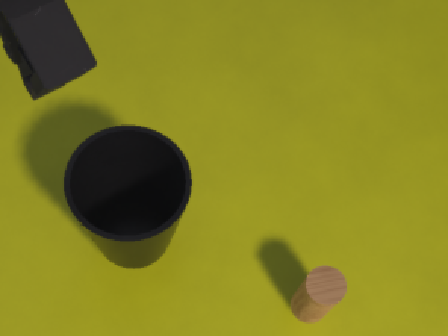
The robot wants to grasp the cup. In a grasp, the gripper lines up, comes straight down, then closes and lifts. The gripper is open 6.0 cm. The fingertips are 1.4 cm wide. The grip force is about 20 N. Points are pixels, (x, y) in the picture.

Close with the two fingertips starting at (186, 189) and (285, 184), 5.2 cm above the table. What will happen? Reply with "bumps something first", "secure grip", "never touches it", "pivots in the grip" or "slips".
bumps something first
